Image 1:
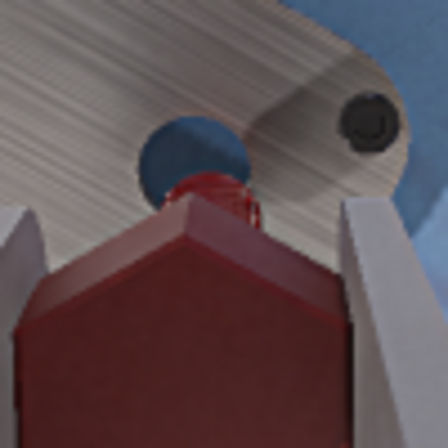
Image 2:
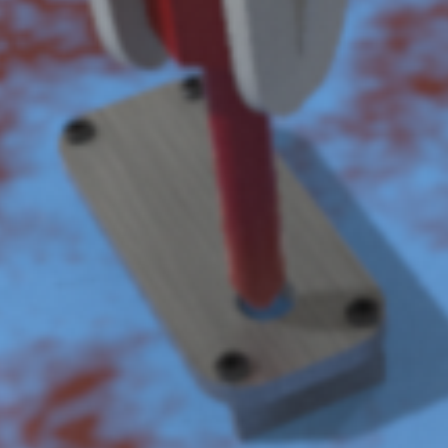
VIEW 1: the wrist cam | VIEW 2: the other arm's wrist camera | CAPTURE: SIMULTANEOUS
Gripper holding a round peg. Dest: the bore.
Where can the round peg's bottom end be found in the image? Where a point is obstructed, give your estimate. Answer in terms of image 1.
[212, 211]
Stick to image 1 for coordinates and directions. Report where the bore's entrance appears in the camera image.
[194, 171]
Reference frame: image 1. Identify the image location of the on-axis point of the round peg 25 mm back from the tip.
[204, 270]
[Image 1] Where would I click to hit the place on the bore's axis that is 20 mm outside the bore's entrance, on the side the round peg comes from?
[186, 215]
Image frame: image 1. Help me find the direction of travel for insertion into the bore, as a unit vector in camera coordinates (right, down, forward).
[-0.08, -0.20, 0.98]
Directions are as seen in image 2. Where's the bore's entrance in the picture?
[265, 298]
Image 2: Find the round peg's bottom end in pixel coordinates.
[261, 302]
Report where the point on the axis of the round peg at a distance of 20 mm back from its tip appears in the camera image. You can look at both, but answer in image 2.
[250, 207]
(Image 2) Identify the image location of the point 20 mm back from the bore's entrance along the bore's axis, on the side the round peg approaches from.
[253, 205]
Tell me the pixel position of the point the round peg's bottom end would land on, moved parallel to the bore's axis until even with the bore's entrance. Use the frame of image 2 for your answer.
[263, 314]
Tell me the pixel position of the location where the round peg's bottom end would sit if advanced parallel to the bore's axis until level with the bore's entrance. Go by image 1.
[212, 206]
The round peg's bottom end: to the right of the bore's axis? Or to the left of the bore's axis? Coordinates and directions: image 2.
Left
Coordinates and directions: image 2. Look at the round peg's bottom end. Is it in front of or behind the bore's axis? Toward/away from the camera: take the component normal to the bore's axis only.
In front
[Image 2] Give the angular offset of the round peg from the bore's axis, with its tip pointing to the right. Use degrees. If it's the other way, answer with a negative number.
-1
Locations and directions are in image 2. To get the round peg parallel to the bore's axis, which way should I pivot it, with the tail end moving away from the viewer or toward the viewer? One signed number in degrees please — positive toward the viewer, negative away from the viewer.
1
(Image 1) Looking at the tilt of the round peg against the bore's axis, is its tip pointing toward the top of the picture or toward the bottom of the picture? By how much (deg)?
1 deg down
